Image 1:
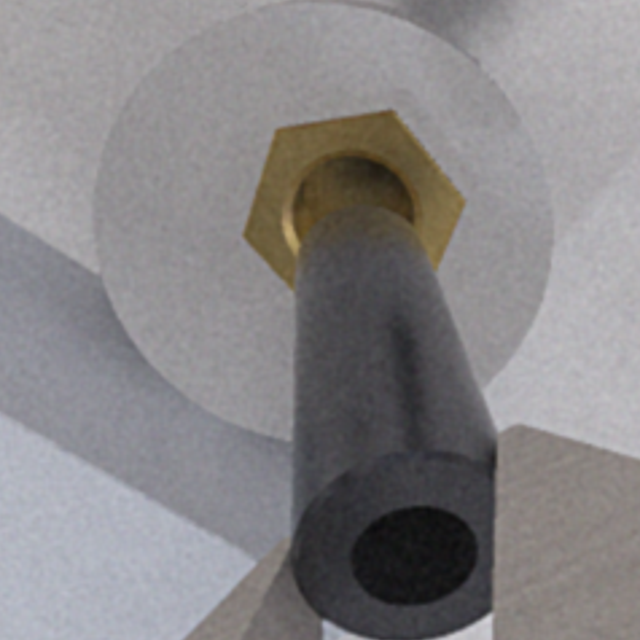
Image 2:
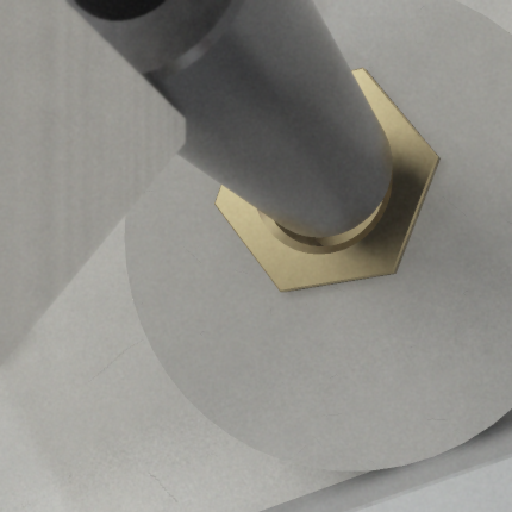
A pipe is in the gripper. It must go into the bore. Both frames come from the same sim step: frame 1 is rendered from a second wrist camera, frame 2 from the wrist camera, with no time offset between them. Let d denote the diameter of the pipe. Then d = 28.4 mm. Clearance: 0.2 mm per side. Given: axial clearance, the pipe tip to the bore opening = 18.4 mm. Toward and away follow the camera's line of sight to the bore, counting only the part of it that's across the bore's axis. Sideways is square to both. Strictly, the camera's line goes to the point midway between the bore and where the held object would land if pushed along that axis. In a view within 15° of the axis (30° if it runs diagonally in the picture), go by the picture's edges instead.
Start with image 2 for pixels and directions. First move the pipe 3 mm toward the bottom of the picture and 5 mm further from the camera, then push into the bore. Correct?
No. Swing the pipe's back end 6.4° toward the bottom of the picture, pivoting on its tip. Then make that move, and slide it straight in.
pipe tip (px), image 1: (362,269)
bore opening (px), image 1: (352,220)
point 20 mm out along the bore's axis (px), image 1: (347,248)
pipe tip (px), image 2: (322,167)
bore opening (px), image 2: (320,181)
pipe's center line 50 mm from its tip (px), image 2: (246,84)
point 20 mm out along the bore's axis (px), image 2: (290,167)
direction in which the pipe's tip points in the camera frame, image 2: [0.27, 0.09, 0.96]
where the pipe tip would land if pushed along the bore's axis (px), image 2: (346,180)
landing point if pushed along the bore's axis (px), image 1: (365,242)
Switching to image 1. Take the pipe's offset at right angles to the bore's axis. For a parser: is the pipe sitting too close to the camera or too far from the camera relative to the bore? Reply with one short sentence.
It is too far from the camera.
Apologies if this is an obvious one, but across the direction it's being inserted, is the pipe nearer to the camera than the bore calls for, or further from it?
further
